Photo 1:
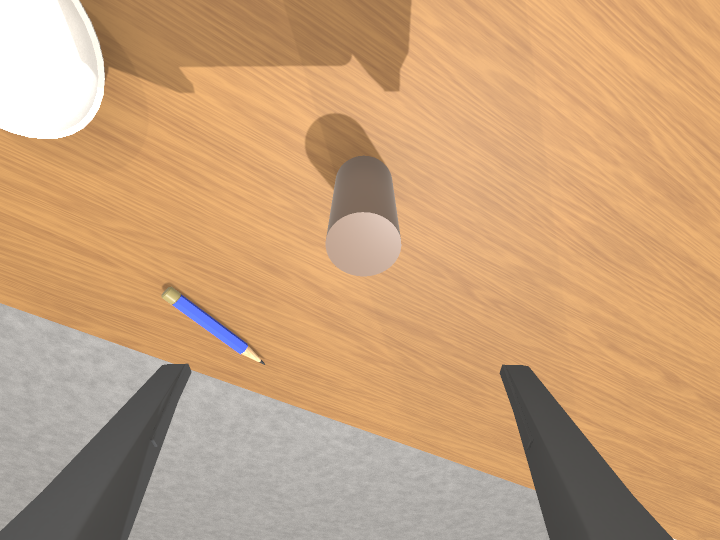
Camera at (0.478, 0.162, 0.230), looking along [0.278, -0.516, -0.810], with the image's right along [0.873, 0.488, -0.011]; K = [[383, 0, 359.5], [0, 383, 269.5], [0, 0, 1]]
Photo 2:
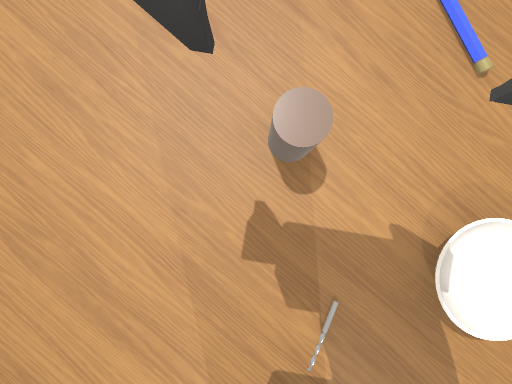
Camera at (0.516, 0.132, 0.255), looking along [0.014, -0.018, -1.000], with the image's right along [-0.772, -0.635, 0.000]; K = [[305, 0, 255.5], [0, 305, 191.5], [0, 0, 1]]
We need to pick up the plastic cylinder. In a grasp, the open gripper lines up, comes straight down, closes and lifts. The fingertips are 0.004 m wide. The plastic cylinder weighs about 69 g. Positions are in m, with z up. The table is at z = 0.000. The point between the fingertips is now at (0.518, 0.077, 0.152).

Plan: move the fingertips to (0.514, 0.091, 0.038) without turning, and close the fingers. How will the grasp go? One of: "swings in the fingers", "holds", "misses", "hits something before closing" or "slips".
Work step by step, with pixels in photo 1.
Open fingertips: (268, 179) and (450, 179)
Their height above the table: 0.038 m
Way in: clear.
The fingers overlap it by 0.036 m from their tips.
They meet a corner or a slope.
That's too steep for friction to hold.
Answer: slips
